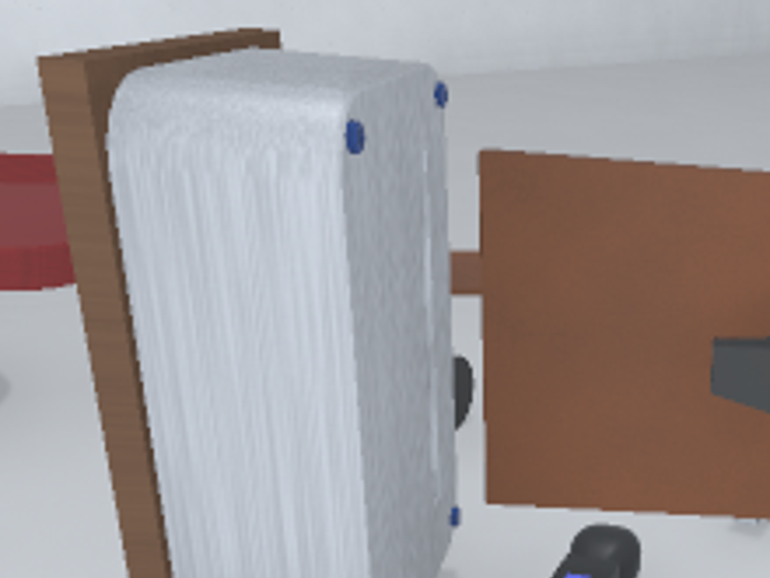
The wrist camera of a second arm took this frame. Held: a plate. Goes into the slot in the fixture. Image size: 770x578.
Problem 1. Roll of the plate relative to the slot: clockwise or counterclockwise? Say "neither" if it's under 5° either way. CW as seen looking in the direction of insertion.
neither

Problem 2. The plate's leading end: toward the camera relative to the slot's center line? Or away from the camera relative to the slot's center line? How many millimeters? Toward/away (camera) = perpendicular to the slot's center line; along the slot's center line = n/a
Can't tell exactly from this view: somewhere between 3 mm toward and 9 mm away. I'd look again from closer, or from another side.
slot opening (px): (430, 333)
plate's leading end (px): (483, 337)
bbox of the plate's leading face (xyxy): [477, 148, 488, 504]
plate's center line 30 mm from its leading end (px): (654, 348)
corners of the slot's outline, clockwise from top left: (419, 144), (425, 140), (439, 495), (435, 504)
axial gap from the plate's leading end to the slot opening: 9 mm
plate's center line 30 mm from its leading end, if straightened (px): (654, 348)
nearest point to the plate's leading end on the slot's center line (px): (483, 337)
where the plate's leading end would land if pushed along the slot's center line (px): (430, 333)
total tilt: 0°
